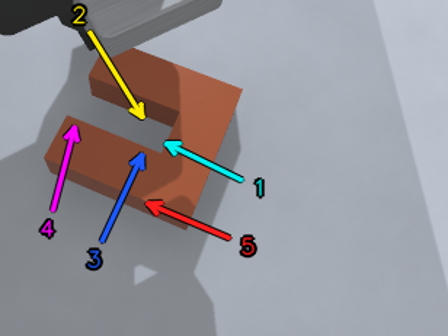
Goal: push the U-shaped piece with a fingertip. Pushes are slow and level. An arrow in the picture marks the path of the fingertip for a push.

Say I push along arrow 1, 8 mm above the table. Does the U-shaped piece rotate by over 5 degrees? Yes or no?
No

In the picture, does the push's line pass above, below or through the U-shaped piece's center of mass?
Through it

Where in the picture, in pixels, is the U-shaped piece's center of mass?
(152, 133)

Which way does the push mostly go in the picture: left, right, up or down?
left

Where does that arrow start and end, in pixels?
From (241, 179) to (166, 143)
